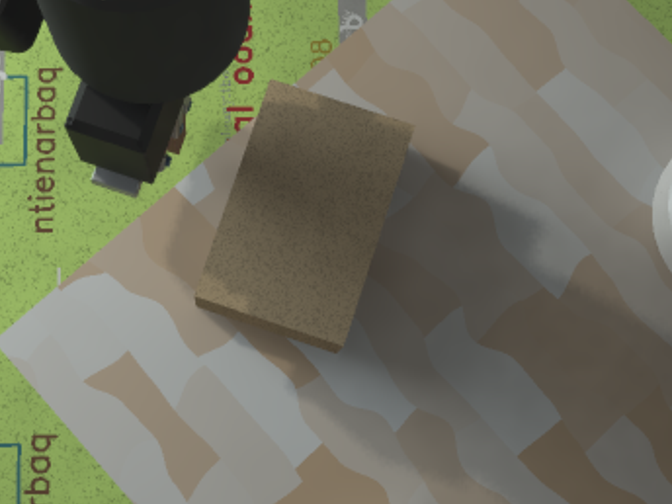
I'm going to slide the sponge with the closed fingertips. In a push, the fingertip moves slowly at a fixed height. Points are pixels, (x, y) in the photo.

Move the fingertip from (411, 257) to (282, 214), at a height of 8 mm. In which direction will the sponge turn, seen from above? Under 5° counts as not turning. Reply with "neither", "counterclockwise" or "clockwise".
neither
